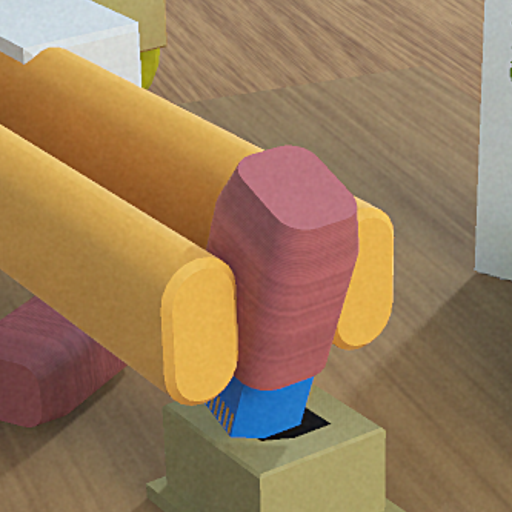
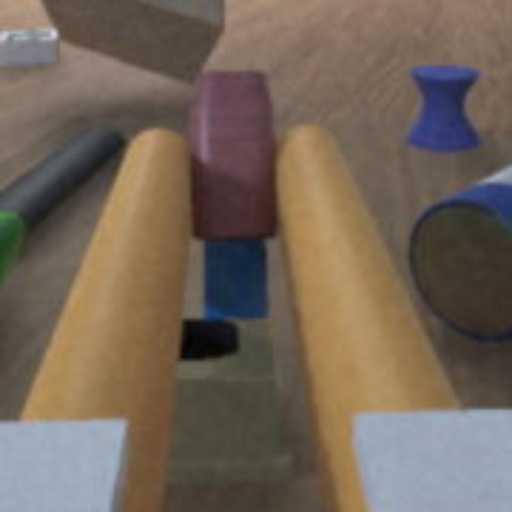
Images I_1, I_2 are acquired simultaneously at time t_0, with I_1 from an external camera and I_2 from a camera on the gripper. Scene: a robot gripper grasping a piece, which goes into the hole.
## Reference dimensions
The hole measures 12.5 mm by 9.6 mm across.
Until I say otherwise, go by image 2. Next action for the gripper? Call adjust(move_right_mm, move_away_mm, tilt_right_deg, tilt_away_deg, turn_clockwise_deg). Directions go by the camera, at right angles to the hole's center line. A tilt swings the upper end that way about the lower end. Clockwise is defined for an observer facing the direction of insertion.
adjust(-4.5, -0.2, -1, -21, 0)
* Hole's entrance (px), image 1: [271, 415]
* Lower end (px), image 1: [242, 403]
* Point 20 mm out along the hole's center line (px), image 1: [268, 273]
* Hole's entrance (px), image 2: [206, 338]
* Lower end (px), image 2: [236, 315]
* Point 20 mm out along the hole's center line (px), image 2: [202, 211]
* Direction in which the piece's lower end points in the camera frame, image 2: [0.02, 0.99, -0.15]
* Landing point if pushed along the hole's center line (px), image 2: [236, 336]
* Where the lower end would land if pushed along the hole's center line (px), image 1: [243, 427]
